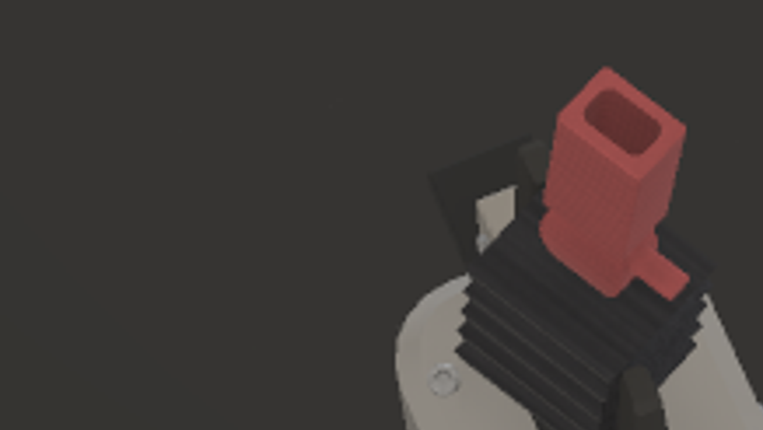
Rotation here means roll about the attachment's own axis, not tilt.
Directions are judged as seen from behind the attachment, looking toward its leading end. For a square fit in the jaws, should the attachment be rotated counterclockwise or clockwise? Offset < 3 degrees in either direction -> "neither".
Counterclockwise
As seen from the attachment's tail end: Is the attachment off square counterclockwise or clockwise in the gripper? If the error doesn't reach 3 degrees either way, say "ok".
Clockwise
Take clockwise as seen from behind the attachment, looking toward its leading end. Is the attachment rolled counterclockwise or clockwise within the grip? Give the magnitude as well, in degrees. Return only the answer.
28 degrees clockwise
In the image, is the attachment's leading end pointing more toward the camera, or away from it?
Toward
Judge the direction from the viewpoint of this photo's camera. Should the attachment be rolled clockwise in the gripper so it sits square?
Yes
